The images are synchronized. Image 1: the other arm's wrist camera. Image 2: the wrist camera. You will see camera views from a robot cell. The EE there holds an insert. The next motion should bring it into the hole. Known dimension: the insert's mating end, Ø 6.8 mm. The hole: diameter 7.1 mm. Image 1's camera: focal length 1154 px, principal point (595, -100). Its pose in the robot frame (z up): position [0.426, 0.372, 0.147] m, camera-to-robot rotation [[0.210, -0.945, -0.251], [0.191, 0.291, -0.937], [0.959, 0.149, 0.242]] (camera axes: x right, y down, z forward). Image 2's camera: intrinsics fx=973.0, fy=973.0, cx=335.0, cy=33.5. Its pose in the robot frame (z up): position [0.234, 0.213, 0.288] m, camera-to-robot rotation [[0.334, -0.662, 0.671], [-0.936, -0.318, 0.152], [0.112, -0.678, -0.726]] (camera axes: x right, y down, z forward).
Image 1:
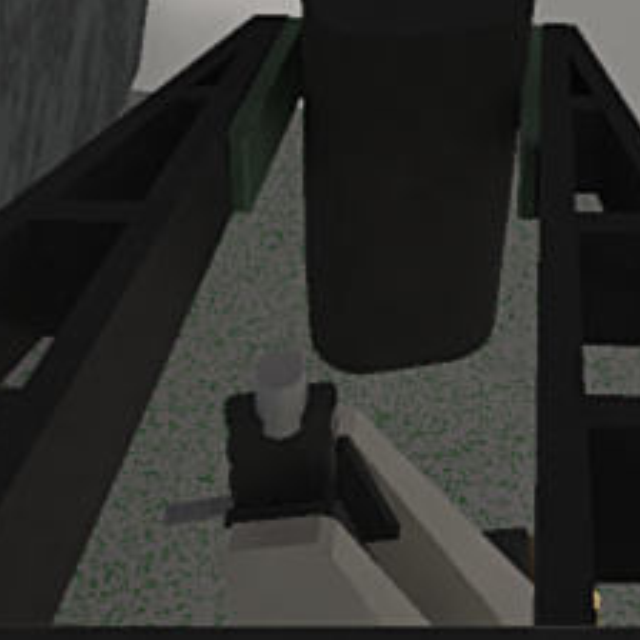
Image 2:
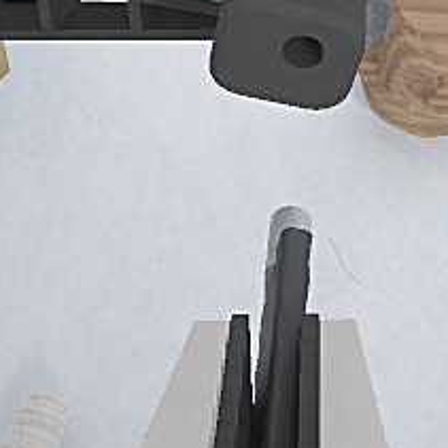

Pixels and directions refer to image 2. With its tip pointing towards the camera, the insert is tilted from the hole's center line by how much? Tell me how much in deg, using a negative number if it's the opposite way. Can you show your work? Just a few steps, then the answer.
If it were straight, the insert would be seen about 50° from end-on
It's seen about 50° from end-on
Its rear end leans 50 - 50 = 0°
Final answer: 0
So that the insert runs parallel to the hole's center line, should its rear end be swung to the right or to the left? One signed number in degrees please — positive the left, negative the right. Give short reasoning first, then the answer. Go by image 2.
Tip at (291, 219)
30 mm back along its center line: (276, 389)
If it were straight, that would be at (276, 388)
The difference has a component of 0.2 px to the right
At about 7.26 px/mm, that's 0.2 / 7.26 = 0.0 mm
Its rear end leans asin(0.0 / 30) = 0° that way
Final answer: 0
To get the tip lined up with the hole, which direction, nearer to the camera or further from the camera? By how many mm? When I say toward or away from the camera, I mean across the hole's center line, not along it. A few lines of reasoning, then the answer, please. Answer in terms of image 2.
Image 2: tip at (291, 219), hole at (302, 52)
Image 1: tip at (280, 368), hole at (418, 271)
Let g be the gap along the axis, d the offset away from image 2's camera, and s the offset to the right in image 2
s ≈ 0.6 mm
In image 2 it looks 27.1 mm out along the axis: 0.65 g + 0.76 d = 27.1
In image 1 it looks -17.8 mm across the axis (right is positive): -1.0 d - 0.02 s = -17.8
Solving: g = 20.9 mm, d = 17.8 mm
Final answer: Nearer, 17.8 mm
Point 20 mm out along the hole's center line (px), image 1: (412, 367)
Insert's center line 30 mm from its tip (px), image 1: (283, 490)
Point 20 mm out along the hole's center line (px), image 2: (295, 137)
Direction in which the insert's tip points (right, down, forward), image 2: [0.03, -0.63, 0.77]
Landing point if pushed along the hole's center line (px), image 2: (299, 128)
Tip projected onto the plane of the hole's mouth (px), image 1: (277, 267)
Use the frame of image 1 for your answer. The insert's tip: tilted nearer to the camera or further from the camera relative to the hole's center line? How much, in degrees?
0°
